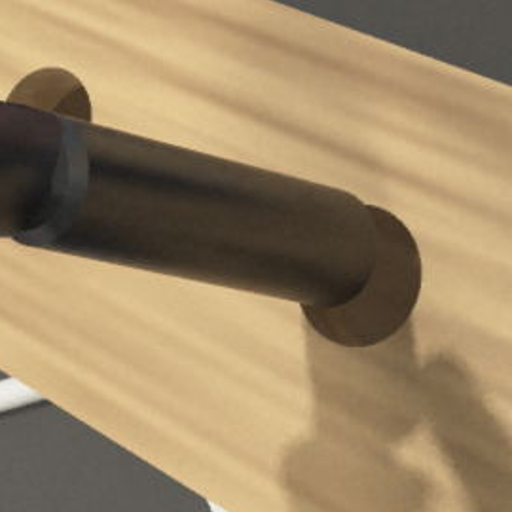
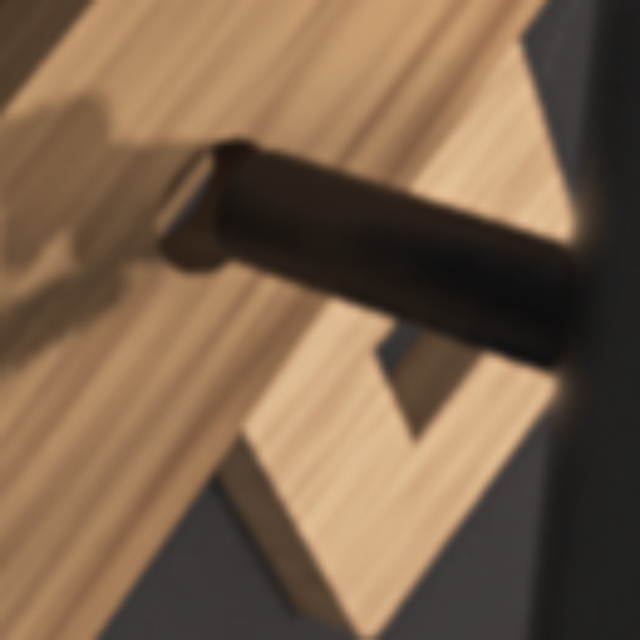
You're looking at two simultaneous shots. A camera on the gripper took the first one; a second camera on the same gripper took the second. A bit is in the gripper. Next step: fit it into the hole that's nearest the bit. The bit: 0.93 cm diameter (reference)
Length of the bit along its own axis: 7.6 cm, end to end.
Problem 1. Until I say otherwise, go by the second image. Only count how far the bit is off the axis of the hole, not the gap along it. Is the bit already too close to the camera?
No
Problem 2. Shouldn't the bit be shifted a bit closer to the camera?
Yes
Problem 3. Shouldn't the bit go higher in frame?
No
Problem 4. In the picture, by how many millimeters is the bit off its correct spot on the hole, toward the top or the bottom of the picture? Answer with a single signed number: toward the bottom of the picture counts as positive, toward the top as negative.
-1.3 mm
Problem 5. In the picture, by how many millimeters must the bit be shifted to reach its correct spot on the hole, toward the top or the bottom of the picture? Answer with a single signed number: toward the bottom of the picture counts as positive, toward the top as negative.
+1.3 mm
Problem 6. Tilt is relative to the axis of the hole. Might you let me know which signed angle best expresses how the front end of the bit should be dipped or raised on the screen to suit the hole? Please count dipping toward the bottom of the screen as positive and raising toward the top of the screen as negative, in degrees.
-5°
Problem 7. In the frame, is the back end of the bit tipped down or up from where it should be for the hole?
up
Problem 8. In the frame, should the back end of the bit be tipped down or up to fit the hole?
down
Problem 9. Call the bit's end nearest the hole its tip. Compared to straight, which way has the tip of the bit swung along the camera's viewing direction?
Away from the camera
